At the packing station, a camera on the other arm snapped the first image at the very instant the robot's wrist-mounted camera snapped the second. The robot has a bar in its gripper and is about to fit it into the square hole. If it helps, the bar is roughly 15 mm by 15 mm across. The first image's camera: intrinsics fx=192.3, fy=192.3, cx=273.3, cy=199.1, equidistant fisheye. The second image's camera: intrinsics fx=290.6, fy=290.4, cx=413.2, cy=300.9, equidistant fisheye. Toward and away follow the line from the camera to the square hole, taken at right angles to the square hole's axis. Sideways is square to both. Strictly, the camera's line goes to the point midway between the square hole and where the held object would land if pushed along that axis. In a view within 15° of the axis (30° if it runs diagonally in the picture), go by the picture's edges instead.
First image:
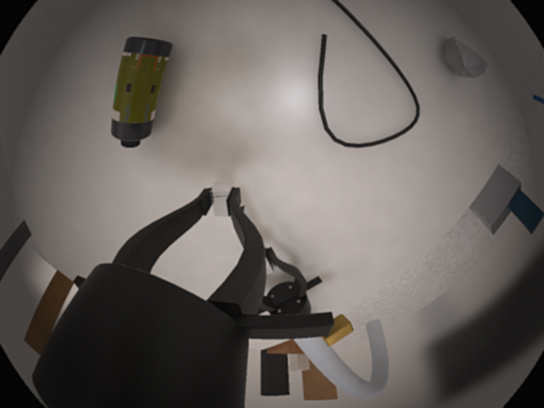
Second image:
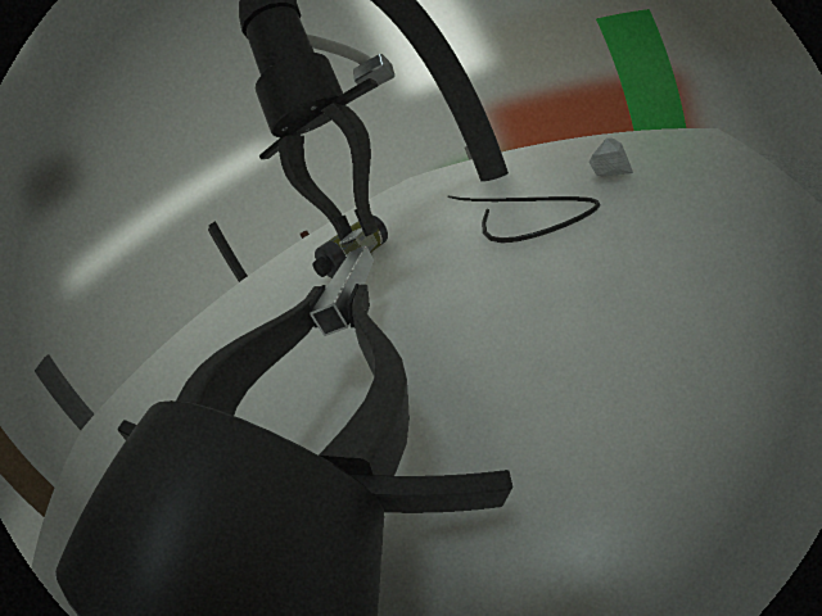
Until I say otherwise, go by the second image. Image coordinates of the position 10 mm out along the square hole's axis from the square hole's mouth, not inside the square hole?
[346, 254]

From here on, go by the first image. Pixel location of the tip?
[237, 210]

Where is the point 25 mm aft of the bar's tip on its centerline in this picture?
[247, 229]

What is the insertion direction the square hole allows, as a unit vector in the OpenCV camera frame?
[-0.01, -0.83, -0.56]

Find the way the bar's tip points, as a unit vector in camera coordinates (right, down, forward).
[-0.29, -0.80, -0.52]

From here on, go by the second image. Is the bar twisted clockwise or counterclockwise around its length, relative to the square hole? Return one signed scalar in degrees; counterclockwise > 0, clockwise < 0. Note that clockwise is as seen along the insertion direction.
-1

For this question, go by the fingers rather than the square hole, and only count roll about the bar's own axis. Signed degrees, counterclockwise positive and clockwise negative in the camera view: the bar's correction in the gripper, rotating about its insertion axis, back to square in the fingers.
-21°

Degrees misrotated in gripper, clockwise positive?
-21°

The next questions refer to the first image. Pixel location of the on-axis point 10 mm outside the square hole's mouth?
[228, 218]

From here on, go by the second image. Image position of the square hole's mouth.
[351, 249]

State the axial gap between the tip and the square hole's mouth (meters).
0.0057

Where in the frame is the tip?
[361, 256]

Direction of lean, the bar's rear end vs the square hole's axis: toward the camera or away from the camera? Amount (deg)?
16 degrees toward

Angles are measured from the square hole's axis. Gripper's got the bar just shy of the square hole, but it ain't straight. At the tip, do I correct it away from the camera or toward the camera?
Toward

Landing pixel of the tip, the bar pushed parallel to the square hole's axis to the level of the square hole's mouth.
[364, 253]

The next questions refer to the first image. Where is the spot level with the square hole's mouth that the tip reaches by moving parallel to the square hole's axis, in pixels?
[237, 206]

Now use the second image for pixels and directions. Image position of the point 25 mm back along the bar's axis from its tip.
[355, 268]

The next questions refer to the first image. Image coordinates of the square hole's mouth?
[226, 210]

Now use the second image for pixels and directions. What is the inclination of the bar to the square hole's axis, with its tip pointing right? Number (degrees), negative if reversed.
-5

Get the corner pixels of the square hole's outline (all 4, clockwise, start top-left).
[340, 244], [355, 238], [363, 254], [349, 260]

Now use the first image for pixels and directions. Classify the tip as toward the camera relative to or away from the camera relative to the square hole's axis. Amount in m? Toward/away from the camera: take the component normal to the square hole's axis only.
0.0044 m away

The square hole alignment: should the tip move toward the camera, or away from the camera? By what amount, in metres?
0.0044 m toward

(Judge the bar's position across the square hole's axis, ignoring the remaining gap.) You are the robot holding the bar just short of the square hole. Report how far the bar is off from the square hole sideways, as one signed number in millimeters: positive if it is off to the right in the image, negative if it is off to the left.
+10.7 mm

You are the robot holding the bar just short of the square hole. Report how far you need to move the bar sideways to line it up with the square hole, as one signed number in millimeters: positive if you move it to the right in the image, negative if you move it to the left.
-10.7 mm
